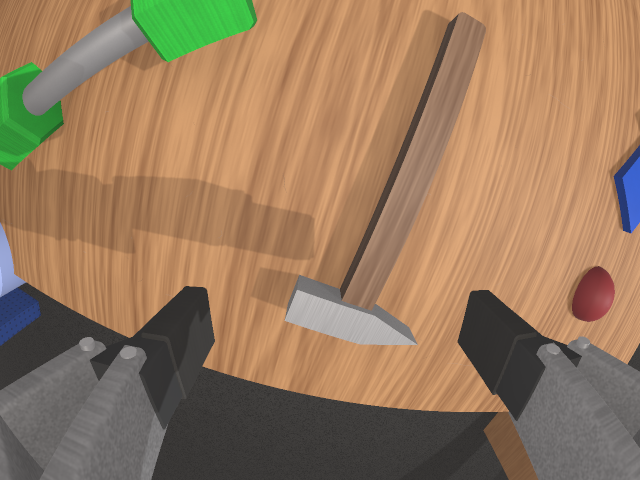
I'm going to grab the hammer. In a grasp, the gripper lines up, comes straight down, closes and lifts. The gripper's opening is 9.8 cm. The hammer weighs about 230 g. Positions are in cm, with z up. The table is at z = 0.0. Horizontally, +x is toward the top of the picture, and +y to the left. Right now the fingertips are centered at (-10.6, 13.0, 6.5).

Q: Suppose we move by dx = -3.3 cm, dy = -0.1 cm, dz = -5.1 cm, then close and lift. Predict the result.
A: It's held firmly, and lifts cleanly.

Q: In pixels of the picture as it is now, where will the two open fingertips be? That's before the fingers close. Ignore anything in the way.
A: (250, 320) and (417, 322)

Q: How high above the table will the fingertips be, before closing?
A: 1.3 cm
